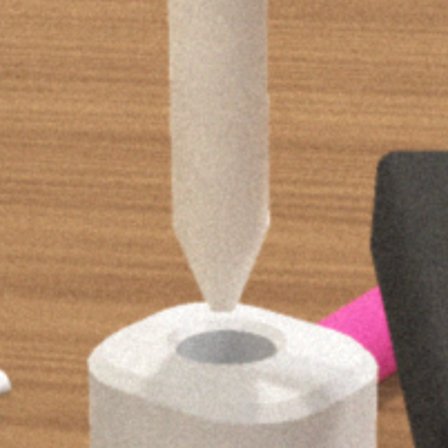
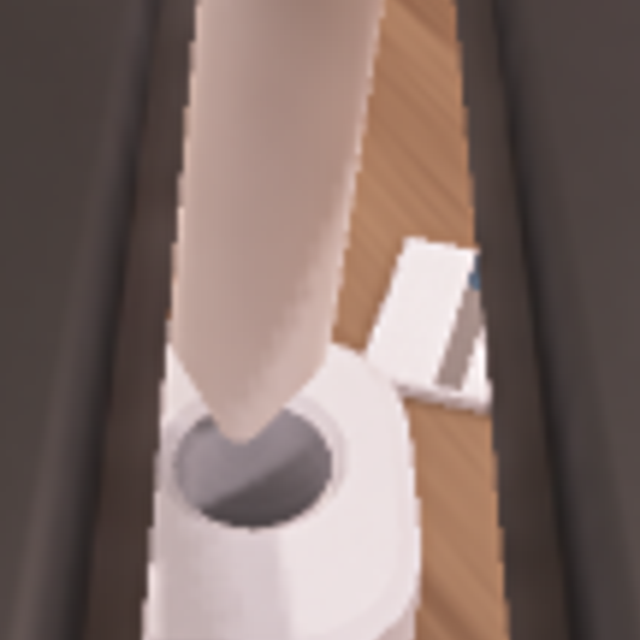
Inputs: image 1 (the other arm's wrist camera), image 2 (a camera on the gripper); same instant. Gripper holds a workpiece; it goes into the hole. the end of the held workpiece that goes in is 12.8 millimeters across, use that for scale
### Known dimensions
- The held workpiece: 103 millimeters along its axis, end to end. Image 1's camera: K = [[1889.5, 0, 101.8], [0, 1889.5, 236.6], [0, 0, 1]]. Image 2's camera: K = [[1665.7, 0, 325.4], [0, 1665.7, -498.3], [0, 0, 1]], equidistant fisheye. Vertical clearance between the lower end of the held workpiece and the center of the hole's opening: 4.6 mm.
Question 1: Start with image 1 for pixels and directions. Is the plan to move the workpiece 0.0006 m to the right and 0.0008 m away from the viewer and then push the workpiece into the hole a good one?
Not yet. Swing the workpiece's upper end 9° toward the viewer, pivoting on its bottom. Then make that move, and guide it straight in.
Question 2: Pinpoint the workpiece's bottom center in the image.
(222, 310)
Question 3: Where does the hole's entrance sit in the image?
(226, 340)
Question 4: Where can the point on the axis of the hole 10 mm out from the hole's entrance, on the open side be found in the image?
(226, 271)
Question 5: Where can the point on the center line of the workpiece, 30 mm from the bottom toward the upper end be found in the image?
(218, 87)
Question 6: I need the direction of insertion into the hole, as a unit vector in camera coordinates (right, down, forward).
[0.02, 0.94, 0.34]
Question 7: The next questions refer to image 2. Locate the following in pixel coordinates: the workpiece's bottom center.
(238, 428)
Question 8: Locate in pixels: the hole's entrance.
(252, 456)
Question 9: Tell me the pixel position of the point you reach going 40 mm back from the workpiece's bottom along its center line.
(281, 63)
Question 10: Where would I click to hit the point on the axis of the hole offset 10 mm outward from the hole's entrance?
(248, 391)
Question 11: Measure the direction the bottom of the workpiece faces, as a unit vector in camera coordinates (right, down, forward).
[-0.10, 0.95, 0.30]
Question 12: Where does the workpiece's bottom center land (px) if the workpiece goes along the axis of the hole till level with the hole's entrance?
(240, 456)
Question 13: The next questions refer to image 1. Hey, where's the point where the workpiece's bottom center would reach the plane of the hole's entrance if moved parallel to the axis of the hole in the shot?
(222, 342)
